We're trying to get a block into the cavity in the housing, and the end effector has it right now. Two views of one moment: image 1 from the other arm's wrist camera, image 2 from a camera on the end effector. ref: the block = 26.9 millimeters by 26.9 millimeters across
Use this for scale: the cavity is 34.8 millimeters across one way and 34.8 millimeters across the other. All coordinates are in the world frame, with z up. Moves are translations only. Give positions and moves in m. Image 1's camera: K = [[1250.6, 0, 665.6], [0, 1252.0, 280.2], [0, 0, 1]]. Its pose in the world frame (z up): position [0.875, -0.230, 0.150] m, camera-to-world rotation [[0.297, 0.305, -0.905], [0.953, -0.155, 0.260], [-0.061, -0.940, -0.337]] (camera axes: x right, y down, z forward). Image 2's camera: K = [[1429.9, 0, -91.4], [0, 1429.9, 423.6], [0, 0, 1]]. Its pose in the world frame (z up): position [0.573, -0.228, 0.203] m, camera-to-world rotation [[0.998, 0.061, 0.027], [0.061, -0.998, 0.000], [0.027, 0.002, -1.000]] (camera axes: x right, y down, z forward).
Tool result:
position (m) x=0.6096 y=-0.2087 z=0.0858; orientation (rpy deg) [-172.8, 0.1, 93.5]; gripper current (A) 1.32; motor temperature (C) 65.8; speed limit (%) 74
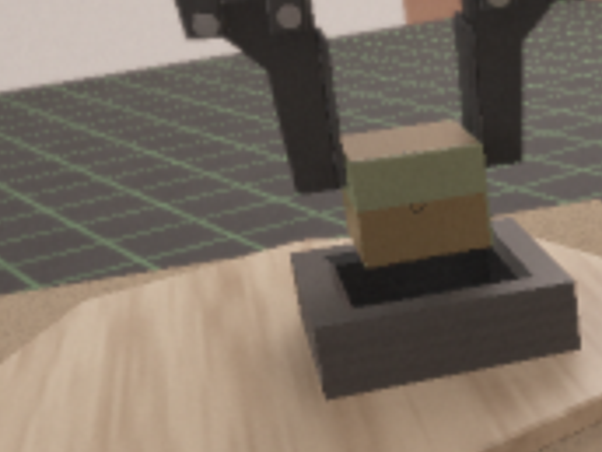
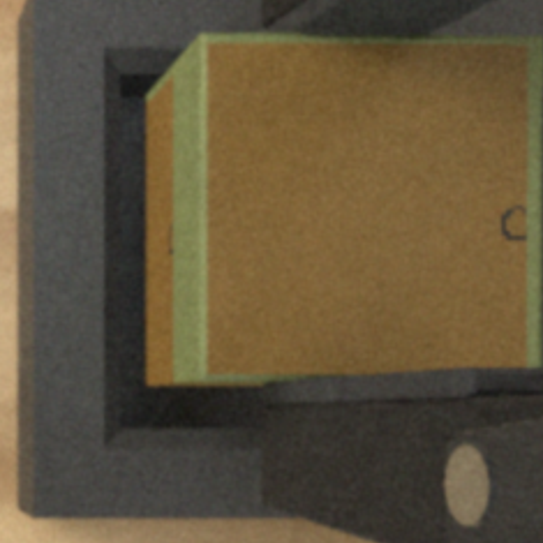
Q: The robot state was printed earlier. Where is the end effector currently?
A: x=0.6096 y=-0.2087 z=0.0858

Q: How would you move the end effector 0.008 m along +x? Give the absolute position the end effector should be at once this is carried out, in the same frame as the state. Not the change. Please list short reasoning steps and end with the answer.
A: Now at x=0.6096 y=-0.2087 z=0.0858
Move by x=0.0080 y=0.0000 z=0.0000
x: 0.6096 + 0.0080 = 0.6176
y: -0.2087 + 0.0000 = -0.2087
z: 0.0858 + 0.0000 = 0.0858
So: x=0.6176 y=-0.2087 z=0.0858

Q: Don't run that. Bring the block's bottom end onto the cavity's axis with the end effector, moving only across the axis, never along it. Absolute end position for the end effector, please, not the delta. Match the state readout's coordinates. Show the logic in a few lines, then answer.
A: Now at x=0.6096 y=-0.2087 z=0.0858
Move by x=0.0028 y=0.0001 z=0.0000
x: 0.6096 + 0.0028 = 0.6124
y: -0.2087 + 0.0001 = -0.2086
z: 0.0858 + 0.0000 = 0.0858
So: x=0.6124 y=-0.2086 z=0.0858

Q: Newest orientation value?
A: [-172.8, 0.1, 93.5]
